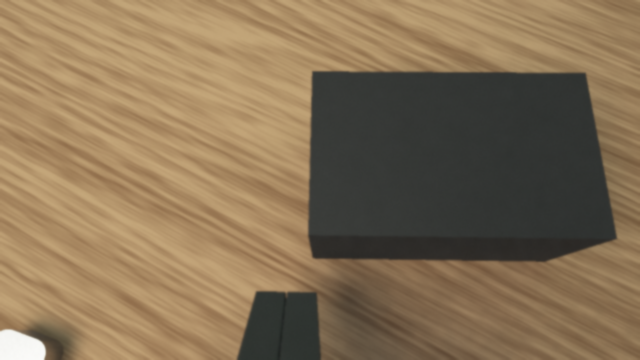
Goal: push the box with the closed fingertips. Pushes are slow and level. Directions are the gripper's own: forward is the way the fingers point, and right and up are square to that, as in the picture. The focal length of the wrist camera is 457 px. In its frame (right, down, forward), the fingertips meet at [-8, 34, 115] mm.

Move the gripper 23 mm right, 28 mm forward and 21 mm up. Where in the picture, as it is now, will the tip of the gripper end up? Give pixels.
[377, 184]

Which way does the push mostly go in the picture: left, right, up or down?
up

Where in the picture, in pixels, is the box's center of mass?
[437, 173]

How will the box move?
It slides, and turns clockwise by about 20° (seen from above).

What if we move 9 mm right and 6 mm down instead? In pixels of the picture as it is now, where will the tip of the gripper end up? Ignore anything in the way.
[321, 328]

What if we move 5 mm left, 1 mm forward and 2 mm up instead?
[268, 306]
